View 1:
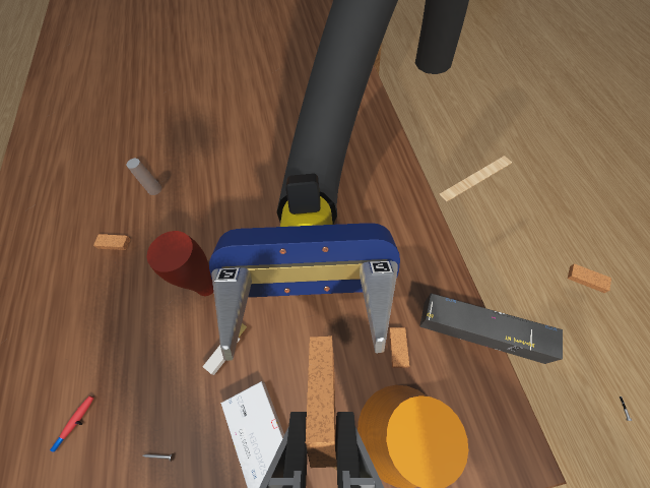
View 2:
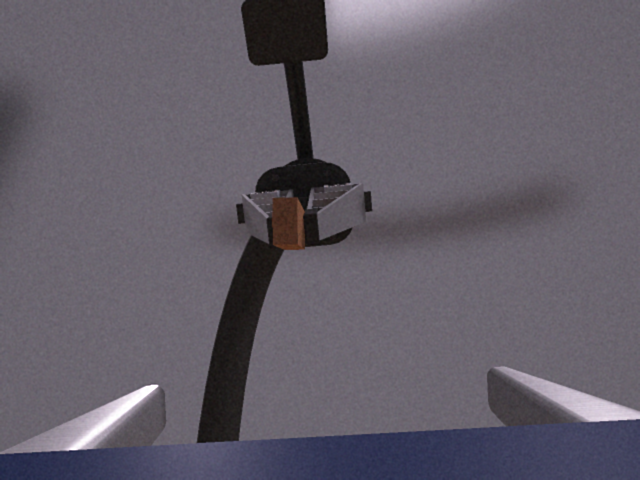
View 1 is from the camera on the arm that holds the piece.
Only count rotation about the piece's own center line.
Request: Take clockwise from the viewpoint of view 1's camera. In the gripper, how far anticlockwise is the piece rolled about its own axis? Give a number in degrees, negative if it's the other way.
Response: 4

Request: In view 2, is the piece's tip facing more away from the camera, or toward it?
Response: Toward

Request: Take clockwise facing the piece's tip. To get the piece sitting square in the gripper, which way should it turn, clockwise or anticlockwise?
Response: Anticlockwise
